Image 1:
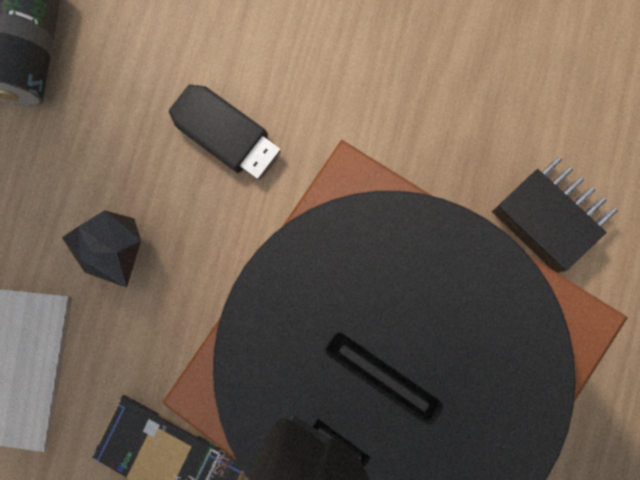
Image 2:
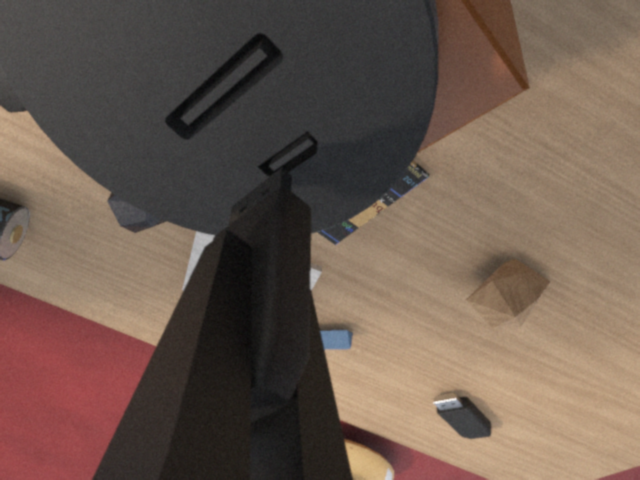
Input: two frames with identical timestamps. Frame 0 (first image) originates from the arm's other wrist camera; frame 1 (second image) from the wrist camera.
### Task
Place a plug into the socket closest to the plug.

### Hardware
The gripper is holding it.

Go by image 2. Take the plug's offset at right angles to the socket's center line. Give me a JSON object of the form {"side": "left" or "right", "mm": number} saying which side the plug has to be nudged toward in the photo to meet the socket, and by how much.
{"side": "right", "mm": 2}

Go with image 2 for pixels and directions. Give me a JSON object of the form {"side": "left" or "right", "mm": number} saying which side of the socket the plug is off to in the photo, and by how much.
{"side": "left", "mm": 2}

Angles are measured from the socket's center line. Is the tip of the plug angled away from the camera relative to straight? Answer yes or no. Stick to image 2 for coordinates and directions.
yes

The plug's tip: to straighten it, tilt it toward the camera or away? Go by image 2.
Toward, by 4.3°.

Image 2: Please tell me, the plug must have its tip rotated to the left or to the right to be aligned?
To the right.

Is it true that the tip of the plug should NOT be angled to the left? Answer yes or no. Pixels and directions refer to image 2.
yes

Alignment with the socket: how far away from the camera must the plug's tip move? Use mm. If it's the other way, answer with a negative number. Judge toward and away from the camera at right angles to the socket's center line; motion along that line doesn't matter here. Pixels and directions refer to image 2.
-5

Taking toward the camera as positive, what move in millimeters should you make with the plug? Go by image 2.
5 mm

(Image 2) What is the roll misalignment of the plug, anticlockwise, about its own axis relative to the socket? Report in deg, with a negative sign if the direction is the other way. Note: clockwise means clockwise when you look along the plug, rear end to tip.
0.0
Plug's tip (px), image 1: [314, 440]
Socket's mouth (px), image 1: [338, 446]
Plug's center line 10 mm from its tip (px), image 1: [312, 461]
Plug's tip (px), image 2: [264, 193]
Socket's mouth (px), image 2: [289, 157]
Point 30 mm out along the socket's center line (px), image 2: [252, 272]
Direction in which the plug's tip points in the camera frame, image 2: [0.00, -0.70, 0.71]
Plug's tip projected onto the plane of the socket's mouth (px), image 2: [272, 170]
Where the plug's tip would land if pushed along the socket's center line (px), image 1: [318, 433]

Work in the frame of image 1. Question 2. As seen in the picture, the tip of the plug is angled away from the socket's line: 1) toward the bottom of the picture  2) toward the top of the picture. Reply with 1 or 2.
2

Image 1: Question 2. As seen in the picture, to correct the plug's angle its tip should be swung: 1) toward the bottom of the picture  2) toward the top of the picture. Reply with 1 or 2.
1

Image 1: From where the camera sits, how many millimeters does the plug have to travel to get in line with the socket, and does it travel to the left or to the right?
4 mm, to the right

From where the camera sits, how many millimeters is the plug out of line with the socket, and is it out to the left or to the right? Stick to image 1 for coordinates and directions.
4 mm, to the left
